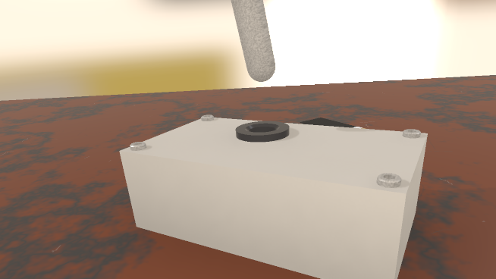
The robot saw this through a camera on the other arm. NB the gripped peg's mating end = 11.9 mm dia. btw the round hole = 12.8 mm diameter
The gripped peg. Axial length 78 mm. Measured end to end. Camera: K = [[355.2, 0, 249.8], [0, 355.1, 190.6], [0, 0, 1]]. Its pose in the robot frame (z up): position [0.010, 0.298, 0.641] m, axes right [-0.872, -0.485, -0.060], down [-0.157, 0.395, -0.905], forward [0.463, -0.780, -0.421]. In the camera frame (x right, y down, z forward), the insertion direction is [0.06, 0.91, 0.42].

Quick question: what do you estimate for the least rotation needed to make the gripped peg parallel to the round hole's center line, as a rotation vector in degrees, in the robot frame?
[9, -6, 0]
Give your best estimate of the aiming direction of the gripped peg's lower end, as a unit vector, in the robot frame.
[-0.11, -0.16, -0.98]
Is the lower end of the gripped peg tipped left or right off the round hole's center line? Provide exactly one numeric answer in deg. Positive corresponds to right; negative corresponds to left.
+9.8
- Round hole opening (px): (262, 127)
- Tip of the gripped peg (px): (264, 80)
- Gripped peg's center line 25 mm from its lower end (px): (250, 16)
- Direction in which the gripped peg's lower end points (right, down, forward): [0.23, 0.84, 0.49]
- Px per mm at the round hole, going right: 2.3
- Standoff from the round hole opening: 20 mm
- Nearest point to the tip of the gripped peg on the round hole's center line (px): (260, 81)
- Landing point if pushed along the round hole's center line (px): (266, 127)
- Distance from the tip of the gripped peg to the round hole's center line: 2 mm
